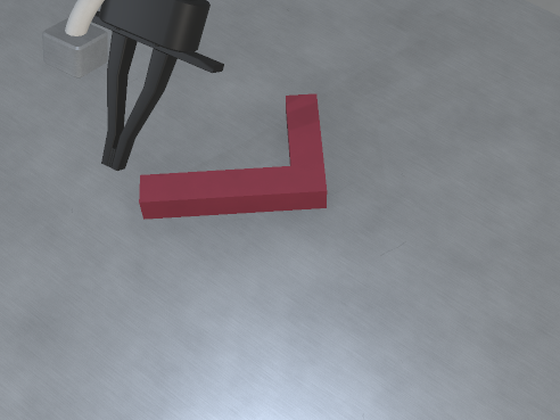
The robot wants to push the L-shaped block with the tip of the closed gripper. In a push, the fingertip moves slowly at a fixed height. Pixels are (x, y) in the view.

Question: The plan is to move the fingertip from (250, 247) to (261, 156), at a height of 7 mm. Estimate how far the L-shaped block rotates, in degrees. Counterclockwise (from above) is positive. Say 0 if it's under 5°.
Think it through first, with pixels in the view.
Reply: In the view, it goes mostly up.
The center of mass is at (258, 173).
The push's line passes through the center of mass.
Pushing up, through the center of mass, slides it with almost no turn.
Answer: 0
